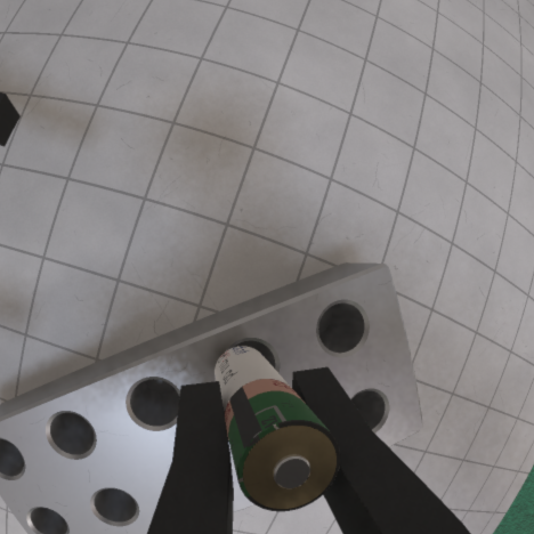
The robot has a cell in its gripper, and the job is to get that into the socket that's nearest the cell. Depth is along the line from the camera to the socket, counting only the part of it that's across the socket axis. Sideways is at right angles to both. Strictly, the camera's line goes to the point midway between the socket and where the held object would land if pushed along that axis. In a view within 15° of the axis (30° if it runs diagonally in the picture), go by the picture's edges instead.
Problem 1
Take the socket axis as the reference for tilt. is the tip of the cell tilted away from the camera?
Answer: yes

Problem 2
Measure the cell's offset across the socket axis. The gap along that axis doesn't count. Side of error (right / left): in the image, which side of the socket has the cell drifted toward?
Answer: Left

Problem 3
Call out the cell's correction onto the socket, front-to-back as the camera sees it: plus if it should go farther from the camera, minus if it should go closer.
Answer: +2 mm

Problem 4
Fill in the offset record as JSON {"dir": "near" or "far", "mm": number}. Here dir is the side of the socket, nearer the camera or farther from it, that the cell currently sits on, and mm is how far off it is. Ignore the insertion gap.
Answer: {"dir": "near", "mm": 2}

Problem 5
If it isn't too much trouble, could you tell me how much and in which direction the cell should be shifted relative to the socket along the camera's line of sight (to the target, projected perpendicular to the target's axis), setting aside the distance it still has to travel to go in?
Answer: 2 mm away from the camera
